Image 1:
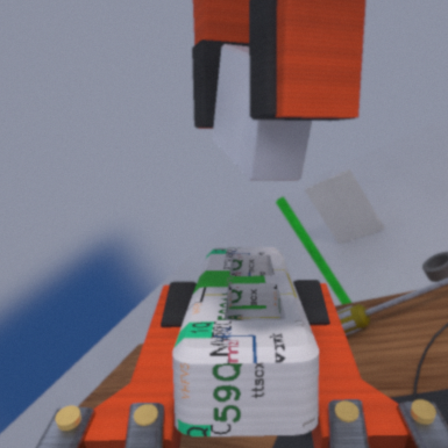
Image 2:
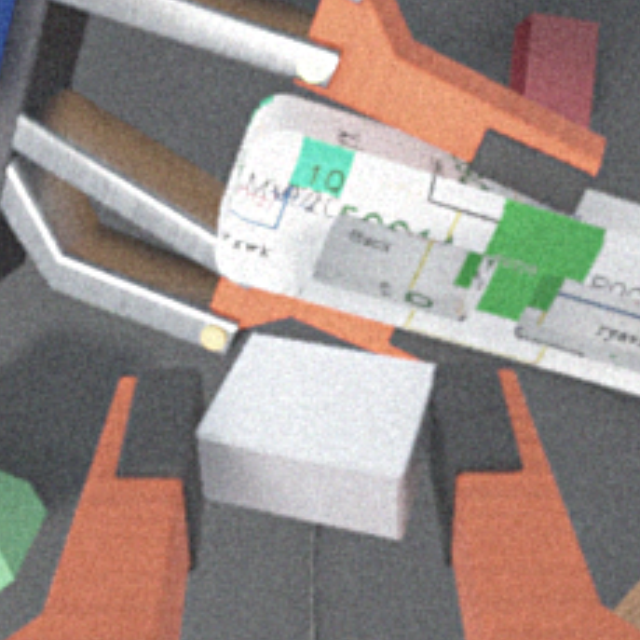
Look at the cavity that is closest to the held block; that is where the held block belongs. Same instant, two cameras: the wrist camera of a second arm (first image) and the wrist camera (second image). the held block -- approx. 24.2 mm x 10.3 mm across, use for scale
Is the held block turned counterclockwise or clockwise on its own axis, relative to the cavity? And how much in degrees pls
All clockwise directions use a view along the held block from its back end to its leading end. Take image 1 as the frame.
counterclockwise, 20°
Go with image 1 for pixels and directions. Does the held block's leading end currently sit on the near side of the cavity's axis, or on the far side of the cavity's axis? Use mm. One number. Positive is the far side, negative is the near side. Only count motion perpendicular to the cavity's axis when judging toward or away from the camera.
-11.8
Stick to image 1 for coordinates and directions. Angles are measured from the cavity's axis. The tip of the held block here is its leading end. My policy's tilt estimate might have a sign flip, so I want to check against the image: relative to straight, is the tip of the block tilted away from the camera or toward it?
The tip is tilted away from the camera.
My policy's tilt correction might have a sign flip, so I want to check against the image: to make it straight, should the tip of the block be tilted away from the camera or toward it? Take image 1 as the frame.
The tip should be tilted toward the camera.
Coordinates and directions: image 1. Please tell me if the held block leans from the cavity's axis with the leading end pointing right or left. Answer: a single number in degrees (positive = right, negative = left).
-8
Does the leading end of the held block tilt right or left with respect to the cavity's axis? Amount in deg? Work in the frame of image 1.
left, 8°
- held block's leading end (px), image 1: (252, 159)
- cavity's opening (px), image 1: (253, 299)
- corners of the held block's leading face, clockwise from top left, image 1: (214, 142), (253, 143), (297, 180), (251, 180)
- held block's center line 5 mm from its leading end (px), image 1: (256, 135)
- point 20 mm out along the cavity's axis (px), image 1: (253, 216)
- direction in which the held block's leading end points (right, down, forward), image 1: [-0.13, 0.89, 0.43]
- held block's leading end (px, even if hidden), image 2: (344, 378)
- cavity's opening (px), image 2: (404, 269)
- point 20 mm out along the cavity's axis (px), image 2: (418, 343)
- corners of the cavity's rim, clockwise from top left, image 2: (337, 210), (500, 258), (467, 324), (309, 279)
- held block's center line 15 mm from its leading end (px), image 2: (309, 458)
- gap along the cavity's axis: 33.2 mm
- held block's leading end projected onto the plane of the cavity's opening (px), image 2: (333, 247)
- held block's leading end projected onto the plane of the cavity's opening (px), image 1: (254, 317)
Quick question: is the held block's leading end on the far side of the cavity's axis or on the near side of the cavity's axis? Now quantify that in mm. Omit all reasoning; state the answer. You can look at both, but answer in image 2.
near side, 5.6 mm
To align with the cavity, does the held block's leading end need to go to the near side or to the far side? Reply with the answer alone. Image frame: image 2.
far side
